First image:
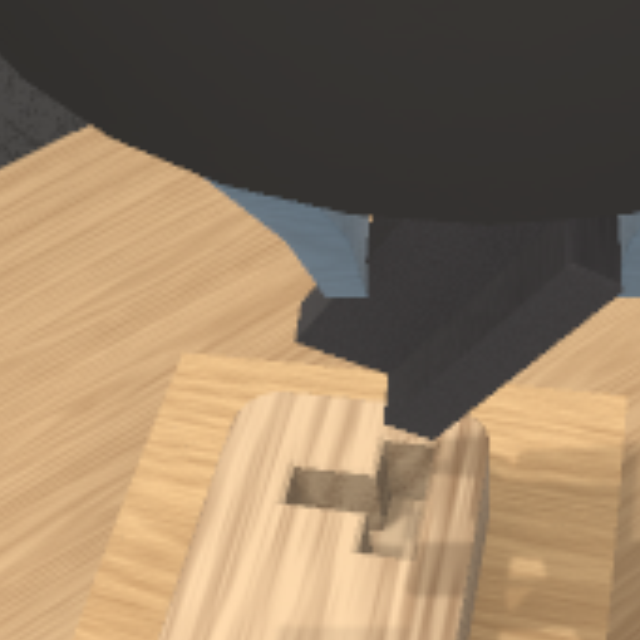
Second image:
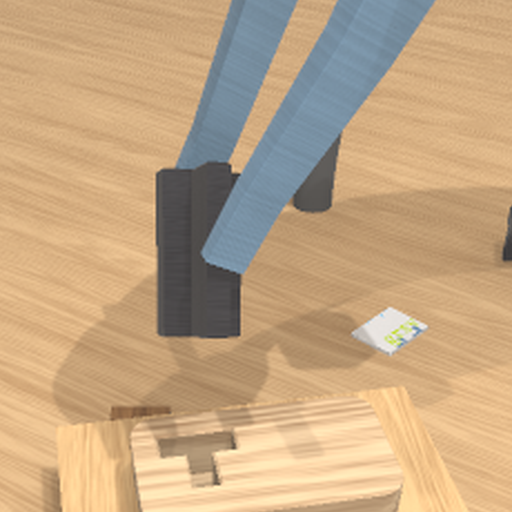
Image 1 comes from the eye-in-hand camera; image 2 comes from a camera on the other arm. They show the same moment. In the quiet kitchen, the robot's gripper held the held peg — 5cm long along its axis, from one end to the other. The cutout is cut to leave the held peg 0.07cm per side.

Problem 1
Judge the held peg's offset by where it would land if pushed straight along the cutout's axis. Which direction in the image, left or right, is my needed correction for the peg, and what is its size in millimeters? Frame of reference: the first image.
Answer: Left, 5.5 mm
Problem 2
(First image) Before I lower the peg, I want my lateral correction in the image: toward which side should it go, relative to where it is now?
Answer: The left.
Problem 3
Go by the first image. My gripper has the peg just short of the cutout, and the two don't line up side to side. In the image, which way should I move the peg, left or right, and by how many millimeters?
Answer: Left, 5.5 mm
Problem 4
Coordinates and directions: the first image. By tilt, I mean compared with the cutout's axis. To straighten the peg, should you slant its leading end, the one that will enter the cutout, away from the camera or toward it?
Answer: toward
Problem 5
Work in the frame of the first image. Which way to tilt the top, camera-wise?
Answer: Away from the camera.
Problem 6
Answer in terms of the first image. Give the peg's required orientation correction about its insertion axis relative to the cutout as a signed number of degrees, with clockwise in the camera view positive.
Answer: 8°
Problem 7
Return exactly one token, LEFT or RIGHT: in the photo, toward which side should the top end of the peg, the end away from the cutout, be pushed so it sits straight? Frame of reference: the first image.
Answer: LEFT
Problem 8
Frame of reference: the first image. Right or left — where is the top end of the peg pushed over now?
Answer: It is pushed over to the right.
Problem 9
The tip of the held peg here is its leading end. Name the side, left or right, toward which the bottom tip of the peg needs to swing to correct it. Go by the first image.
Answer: right
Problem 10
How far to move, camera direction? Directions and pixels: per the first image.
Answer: 6.1 mm away from the camera.
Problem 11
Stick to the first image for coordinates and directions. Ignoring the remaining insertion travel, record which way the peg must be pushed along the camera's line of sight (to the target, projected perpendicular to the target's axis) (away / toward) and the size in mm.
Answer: Away, 6.1 mm
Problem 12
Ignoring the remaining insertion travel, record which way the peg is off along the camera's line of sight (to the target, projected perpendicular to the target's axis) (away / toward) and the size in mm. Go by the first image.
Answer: Toward, 6.1 mm
